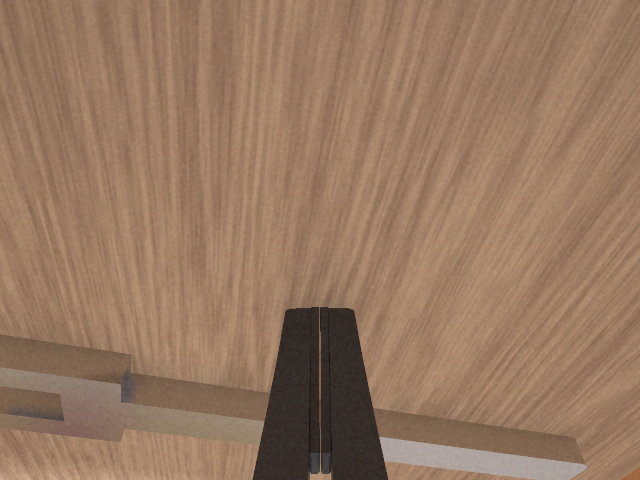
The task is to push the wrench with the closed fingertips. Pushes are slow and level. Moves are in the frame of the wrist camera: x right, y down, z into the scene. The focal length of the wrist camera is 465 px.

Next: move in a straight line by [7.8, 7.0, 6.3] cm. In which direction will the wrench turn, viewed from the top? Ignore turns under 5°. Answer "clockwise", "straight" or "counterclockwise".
clockwise
